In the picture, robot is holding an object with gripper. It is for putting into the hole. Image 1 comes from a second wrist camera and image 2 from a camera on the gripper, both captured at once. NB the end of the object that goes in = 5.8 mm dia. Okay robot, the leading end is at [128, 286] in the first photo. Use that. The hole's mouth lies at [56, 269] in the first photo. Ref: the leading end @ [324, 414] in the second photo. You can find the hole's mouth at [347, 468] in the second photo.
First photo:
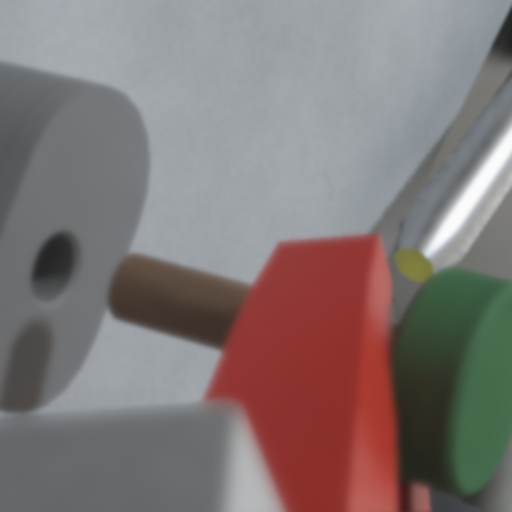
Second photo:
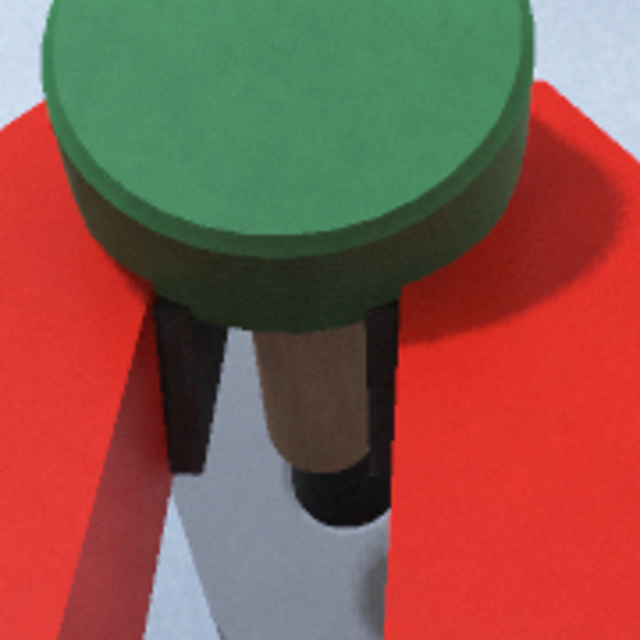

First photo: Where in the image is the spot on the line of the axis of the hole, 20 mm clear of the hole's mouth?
[262, 326]

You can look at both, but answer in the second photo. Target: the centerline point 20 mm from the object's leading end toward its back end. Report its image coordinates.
[306, 213]

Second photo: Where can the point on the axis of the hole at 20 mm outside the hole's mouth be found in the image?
[324, 296]

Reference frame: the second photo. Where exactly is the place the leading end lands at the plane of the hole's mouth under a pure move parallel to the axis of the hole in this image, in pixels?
[333, 471]

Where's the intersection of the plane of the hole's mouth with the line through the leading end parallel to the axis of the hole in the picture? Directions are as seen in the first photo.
[52, 265]

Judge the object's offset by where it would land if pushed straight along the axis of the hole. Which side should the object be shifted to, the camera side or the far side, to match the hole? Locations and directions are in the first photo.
The far side, 1 mm.

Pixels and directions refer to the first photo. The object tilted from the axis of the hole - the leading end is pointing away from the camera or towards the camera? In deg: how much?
1° towards
